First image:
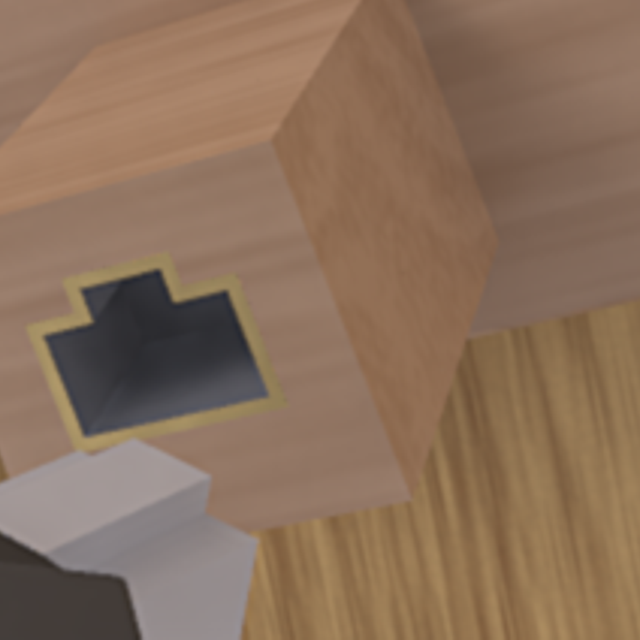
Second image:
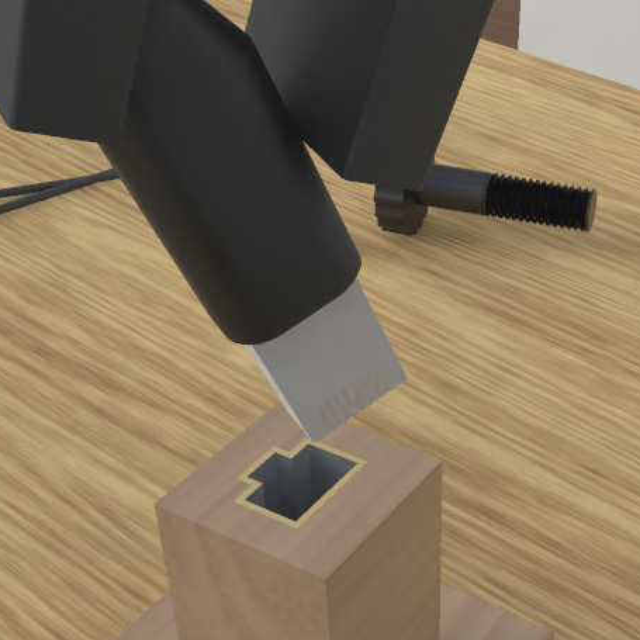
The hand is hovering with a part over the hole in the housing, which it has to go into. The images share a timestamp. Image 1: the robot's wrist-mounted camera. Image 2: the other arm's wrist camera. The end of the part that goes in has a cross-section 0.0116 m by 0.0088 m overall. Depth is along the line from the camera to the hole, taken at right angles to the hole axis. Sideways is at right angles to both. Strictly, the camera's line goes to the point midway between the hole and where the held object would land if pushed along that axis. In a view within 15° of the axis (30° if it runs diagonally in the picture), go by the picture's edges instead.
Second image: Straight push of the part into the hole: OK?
No. Tilt the part's back end 21 degrees right and 7 degrees farther from the camera, pivoting on its tip. Twist it 30 degrees counterclockwise, as seen from its back end. Move the part 5 mm left and 2 mm farther from the camera. Then guide it straight in.
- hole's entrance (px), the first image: (154,365)
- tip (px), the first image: (159,547)
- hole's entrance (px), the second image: (302,481)
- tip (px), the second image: (347,396)
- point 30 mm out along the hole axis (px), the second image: (282,236)
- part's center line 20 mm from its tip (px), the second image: (262,248)
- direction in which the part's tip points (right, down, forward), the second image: [0.31, 0.61, 0.73]
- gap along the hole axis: 13 mm
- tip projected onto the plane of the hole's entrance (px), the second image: (352,492)
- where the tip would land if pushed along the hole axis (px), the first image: (210,449)
